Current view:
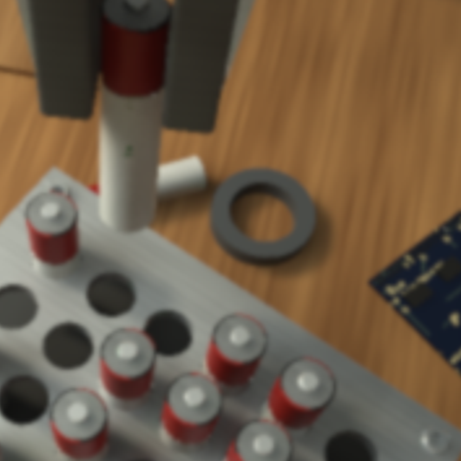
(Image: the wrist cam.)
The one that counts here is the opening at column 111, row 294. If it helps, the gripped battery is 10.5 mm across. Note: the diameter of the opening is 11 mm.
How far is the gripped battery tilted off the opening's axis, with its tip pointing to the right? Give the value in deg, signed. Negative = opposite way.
0
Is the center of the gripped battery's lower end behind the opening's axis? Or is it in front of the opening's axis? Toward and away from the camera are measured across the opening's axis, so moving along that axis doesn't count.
behind
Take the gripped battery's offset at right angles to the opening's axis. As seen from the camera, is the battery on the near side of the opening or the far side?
far
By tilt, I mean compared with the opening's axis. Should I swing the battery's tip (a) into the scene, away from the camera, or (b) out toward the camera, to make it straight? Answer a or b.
a
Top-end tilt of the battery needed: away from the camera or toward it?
The top end needs tilting 8° toward the camera.
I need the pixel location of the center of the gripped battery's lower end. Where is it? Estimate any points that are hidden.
(127, 212)
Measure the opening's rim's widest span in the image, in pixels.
51 px
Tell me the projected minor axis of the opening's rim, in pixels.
45 px
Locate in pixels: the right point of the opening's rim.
(136, 295)
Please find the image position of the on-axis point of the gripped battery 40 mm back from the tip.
(135, 31)
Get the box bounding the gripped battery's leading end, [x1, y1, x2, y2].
[101, 192, 153, 233]
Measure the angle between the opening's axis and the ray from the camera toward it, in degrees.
27°
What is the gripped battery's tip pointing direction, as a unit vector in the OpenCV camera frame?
[-0.03, 0.49, 0.87]
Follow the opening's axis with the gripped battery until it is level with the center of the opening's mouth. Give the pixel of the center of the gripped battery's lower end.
(124, 274)
